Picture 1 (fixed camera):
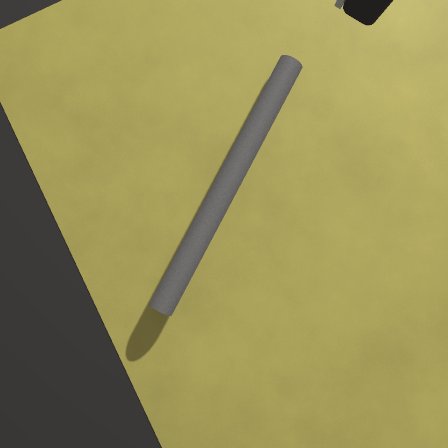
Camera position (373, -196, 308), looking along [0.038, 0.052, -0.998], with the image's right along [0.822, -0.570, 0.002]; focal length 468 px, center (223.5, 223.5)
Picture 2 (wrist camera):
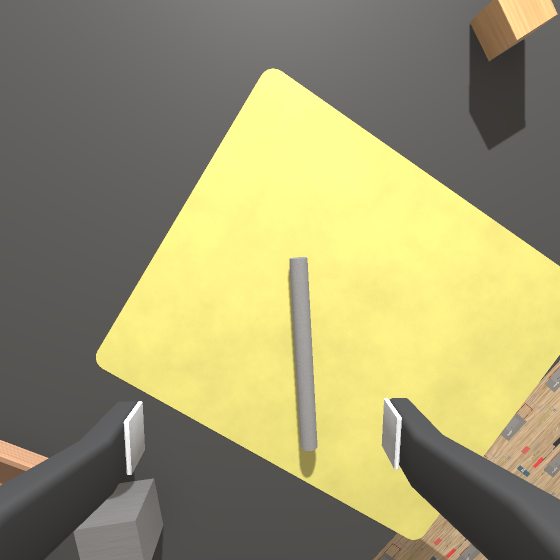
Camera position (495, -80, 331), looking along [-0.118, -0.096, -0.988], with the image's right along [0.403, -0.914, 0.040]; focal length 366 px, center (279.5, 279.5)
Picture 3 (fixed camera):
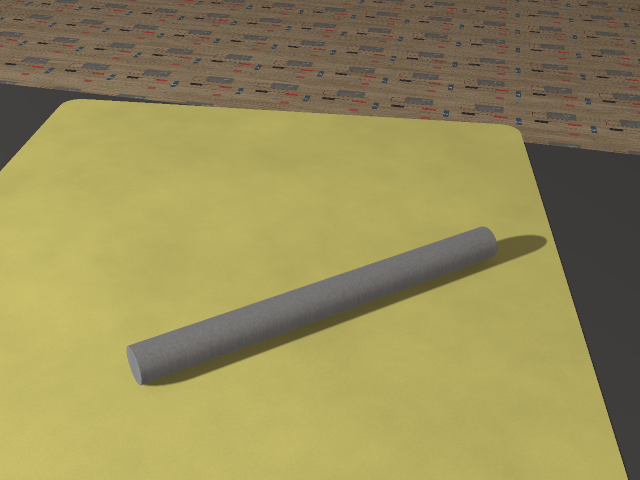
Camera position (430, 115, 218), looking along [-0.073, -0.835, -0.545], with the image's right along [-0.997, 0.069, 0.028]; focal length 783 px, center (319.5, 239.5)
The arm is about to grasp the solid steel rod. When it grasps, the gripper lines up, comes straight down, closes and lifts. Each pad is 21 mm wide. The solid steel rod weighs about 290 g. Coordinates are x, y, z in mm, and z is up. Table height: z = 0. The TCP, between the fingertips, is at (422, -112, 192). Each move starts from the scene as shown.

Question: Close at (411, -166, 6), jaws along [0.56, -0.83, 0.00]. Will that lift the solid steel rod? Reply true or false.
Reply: true

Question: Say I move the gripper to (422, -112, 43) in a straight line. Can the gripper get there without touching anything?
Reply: Yes.

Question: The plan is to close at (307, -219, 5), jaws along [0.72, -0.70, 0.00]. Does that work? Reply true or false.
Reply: false

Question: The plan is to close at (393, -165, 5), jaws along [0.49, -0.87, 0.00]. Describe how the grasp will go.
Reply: It's held firmly, and lifts cleanly.

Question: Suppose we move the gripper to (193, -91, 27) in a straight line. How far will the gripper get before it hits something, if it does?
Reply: About 241 mm

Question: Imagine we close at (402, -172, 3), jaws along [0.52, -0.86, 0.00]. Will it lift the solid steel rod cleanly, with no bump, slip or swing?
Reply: Yes

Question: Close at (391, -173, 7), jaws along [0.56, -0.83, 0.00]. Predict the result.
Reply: It's held firmly, and lifts cleanly.

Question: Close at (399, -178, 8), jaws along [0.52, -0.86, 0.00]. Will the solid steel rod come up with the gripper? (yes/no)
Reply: yes
